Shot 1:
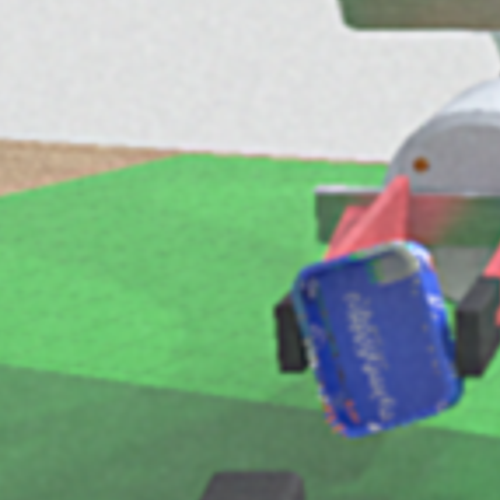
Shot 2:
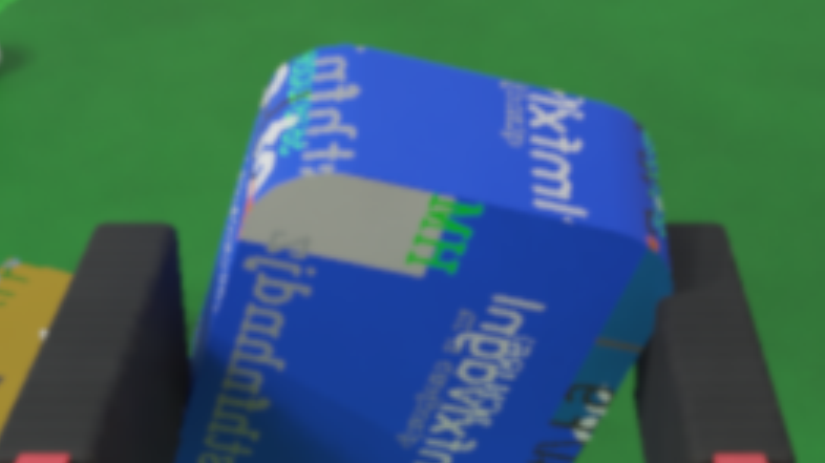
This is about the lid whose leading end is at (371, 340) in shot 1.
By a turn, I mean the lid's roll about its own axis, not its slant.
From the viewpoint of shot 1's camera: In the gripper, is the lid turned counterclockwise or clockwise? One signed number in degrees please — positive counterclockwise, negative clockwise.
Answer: 17

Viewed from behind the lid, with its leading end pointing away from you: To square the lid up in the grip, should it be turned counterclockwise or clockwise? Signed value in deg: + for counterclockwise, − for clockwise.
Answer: 17
